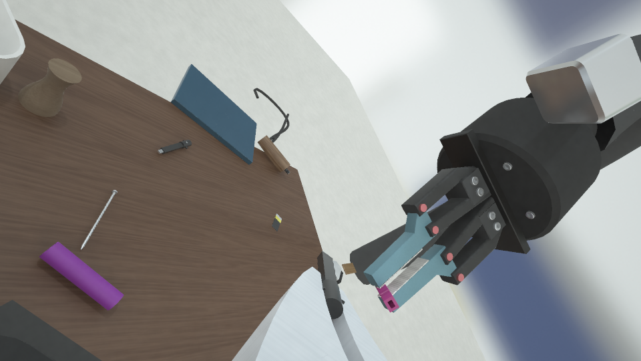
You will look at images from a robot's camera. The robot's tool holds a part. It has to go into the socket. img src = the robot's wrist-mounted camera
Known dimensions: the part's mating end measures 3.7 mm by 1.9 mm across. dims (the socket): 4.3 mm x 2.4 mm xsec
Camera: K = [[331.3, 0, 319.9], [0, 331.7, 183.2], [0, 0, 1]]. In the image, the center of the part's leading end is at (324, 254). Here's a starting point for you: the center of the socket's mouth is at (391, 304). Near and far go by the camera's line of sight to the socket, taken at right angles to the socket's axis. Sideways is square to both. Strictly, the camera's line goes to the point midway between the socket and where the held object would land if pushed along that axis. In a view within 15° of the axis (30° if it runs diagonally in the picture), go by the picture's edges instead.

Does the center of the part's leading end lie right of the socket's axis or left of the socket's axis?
Left
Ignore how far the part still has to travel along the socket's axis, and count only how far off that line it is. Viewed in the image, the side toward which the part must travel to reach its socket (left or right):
Right
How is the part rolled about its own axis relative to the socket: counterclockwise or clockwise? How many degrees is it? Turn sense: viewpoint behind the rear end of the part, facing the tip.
Unclear from this view: probably between 12° counterclockwise and 47° counterclockwise. I'd look again from closer, or from another side.
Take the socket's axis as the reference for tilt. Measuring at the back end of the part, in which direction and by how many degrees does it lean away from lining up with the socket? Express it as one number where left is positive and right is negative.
+3°
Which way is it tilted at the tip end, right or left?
right
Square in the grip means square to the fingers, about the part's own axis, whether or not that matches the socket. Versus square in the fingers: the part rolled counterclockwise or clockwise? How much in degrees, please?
Can't tell exactly from this view: probably between 3° clockwise and 31° counterclockwise. I'd look again from closer, or from another side.
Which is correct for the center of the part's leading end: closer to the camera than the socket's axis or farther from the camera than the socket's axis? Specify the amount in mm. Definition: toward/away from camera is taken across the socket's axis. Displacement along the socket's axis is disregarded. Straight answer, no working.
Closer, 38.8 mm
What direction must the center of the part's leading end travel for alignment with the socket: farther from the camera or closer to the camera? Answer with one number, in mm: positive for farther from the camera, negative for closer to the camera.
38.8
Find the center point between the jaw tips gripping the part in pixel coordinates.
(324, 281)
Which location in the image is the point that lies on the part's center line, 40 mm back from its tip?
(329, 294)
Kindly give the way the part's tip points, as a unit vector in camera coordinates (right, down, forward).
[-0.04, -0.14, 0.99]
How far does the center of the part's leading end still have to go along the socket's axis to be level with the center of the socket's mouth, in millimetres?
0.8 mm
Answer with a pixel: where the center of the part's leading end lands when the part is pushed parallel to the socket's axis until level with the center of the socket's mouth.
(324, 253)
